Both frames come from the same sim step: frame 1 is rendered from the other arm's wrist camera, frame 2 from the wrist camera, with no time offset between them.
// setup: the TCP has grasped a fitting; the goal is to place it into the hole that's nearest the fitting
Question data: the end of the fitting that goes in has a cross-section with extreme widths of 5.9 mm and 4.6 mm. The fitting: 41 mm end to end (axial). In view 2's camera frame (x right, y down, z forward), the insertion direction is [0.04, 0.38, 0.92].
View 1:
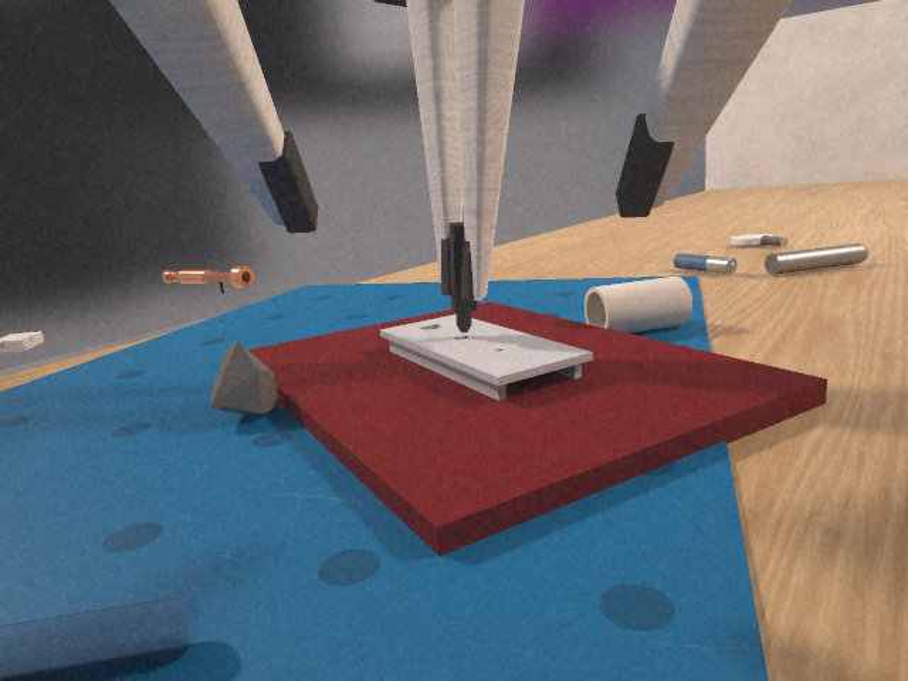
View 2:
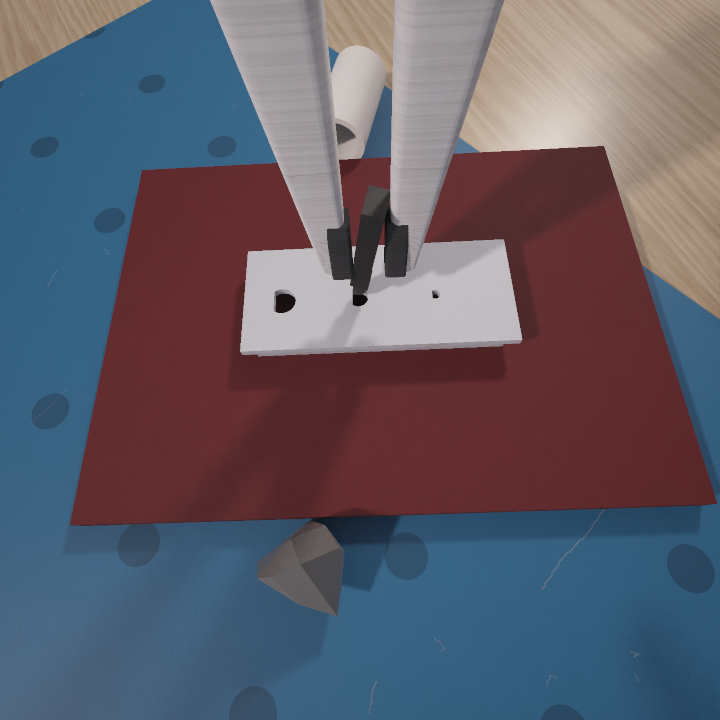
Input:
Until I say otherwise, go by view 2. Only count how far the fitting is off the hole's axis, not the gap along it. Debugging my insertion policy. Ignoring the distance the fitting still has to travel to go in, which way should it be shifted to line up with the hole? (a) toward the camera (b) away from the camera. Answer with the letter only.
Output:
a

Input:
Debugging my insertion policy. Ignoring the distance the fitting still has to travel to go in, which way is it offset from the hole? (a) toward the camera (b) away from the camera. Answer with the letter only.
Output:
b

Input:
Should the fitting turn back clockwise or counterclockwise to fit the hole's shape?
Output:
counterclockwise

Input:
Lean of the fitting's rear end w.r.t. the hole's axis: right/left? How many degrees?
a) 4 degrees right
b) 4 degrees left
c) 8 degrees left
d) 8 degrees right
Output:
d
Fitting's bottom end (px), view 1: (464, 331)
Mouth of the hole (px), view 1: (461, 337)
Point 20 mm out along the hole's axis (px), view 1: (457, 285)
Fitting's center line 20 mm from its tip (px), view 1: (463, 280)
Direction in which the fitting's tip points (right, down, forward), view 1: [0.01, 0.93, 0.38]
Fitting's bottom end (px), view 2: (358, 291)
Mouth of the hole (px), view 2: (358, 297)
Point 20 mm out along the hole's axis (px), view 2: (355, 261)
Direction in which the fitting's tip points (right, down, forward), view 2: [-0.11, 0.37, 0.92]
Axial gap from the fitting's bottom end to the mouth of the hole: 2 mm
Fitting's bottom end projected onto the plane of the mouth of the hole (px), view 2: (358, 294)
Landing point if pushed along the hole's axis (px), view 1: (464, 336)

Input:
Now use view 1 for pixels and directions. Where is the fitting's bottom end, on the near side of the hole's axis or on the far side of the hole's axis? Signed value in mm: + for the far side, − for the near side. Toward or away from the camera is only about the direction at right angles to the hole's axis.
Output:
1
